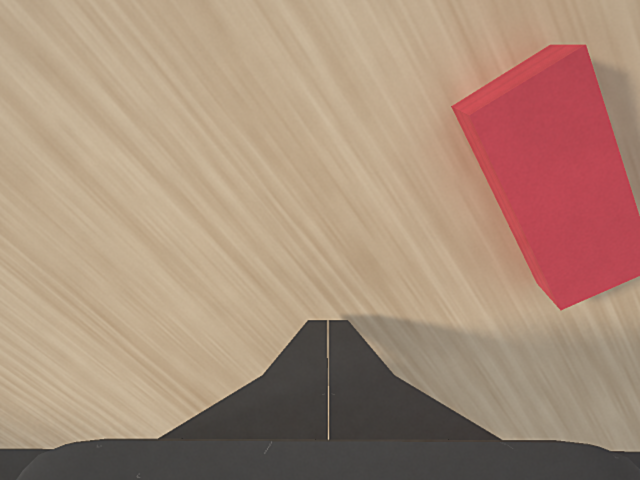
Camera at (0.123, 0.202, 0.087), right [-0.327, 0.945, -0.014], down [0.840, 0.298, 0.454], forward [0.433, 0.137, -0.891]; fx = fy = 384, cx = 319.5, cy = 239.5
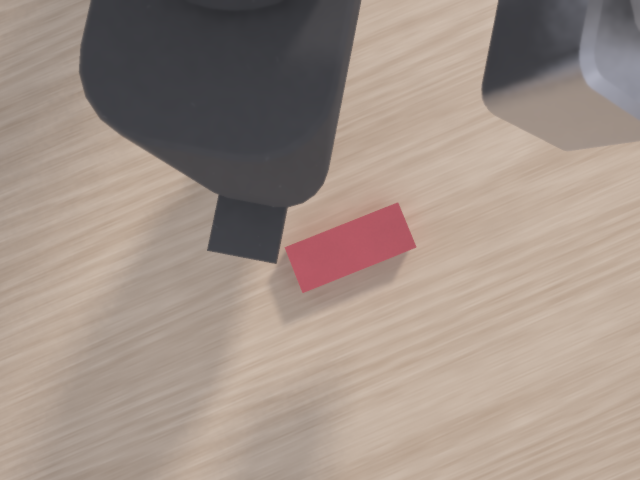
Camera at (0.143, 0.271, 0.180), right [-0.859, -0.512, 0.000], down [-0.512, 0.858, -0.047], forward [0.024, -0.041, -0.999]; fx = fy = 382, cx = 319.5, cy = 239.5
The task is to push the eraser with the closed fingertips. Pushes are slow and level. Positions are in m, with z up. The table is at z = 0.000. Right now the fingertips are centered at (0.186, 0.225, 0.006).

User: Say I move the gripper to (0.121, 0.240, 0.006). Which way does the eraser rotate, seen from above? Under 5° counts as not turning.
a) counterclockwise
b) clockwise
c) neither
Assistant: b

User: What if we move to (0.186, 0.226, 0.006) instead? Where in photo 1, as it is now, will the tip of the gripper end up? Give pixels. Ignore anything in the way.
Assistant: (331, 325)

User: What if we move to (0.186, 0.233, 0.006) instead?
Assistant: (355, 332)
